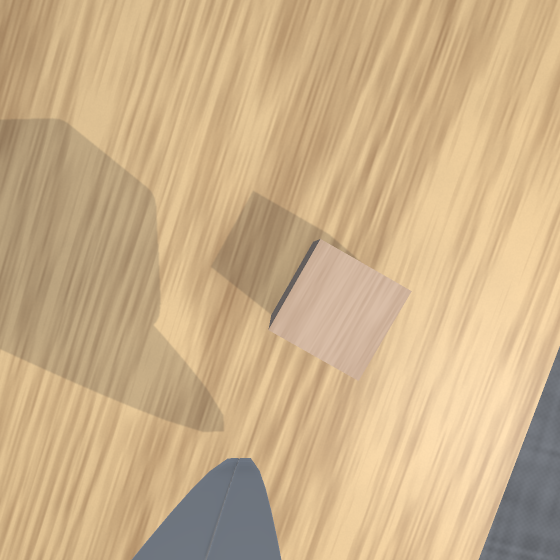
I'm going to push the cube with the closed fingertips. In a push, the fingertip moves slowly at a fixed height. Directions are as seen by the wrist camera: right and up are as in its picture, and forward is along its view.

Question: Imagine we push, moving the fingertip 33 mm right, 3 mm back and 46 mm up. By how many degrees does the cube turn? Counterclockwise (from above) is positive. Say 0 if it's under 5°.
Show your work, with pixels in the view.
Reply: The push goes from (239, 465) to (329, 341).
In the view, it goes mostly up.
The center of mass is at (333, 304).
The push's line passes right of the center of mass.
Pushing up, right of the center of mass, turns it counterclockwise.
Answer: 23

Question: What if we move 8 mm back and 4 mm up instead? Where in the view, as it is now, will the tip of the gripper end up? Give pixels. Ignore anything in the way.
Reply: (237, 464)

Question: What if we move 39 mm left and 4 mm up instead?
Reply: (133, 453)
